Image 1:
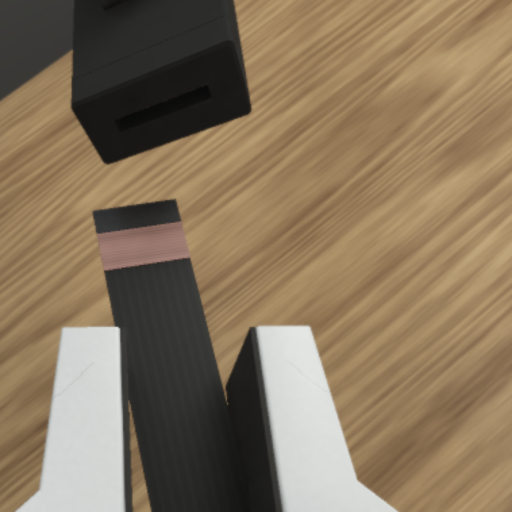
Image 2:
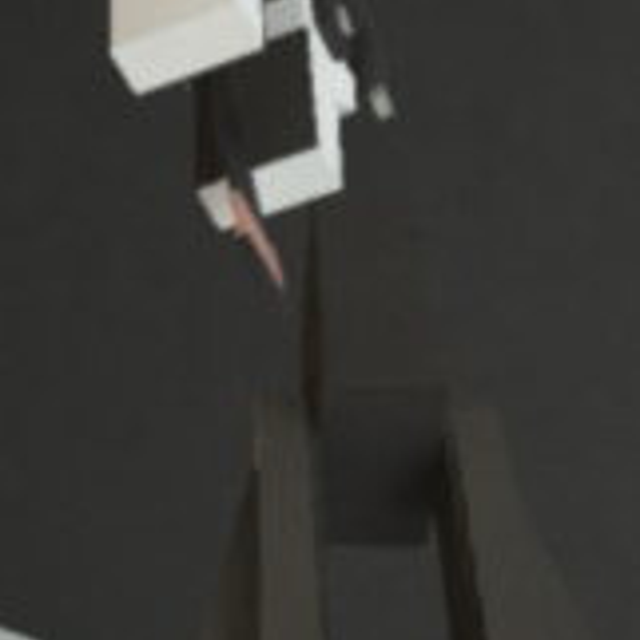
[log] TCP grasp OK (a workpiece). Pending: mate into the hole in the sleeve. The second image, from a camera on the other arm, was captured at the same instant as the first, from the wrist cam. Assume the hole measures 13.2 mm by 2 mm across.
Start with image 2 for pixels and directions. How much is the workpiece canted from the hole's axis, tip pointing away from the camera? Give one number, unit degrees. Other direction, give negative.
6.8
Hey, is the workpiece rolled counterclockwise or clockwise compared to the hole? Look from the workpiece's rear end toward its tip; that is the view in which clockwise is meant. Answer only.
Clockwise
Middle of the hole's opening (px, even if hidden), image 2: (359, 281)
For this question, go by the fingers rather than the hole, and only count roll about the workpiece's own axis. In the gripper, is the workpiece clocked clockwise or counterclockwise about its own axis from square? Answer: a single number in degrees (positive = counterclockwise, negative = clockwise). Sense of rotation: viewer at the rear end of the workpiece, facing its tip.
2.2
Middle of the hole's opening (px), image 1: (162, 110)
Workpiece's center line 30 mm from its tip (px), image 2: (221, 102)
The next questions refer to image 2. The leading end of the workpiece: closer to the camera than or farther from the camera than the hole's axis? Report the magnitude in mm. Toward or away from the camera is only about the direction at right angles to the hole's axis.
Farther, 7.1 mm
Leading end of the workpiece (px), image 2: (269, 294)
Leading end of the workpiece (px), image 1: (134, 207)
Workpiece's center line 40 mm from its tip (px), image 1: (193, 472)
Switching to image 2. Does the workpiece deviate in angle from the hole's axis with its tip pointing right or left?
Right
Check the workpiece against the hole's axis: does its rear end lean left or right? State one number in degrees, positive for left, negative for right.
9.1
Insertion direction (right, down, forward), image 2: [0.00, 0.60, -0.80]
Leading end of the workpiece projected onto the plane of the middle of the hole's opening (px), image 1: (133, 175)
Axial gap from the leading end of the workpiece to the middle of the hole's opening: 6.2 mm
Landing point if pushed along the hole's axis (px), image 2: (271, 336)
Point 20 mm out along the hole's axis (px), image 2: (346, 155)
